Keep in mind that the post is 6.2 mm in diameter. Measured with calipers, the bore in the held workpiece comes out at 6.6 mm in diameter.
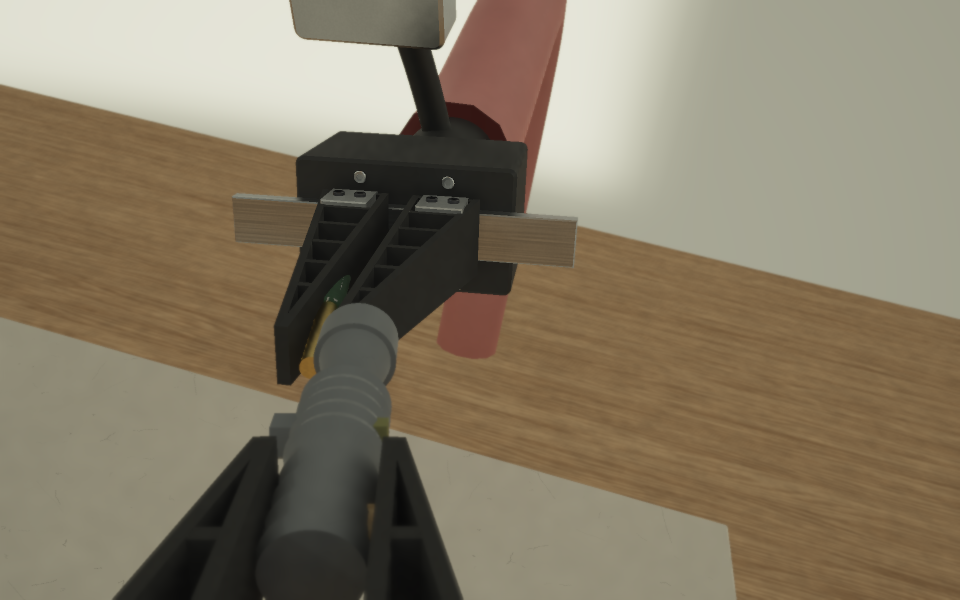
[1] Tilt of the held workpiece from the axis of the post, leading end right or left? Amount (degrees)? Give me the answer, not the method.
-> 1° right
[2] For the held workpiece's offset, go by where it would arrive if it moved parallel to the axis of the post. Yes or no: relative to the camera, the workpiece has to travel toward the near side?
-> No
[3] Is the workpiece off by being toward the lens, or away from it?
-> Toward the lens, 16 mm.
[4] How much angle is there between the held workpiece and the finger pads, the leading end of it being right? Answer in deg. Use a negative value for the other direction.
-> 0
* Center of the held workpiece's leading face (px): (359, 338)
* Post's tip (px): (311, 368)
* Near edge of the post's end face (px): (314, 357)
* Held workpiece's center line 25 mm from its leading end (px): (349, 388)
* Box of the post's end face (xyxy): [299, 356, 324, 379]
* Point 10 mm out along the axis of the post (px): (306, 386)
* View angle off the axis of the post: 27°
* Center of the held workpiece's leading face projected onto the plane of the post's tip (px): (362, 319)
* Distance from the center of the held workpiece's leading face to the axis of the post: 18 mm
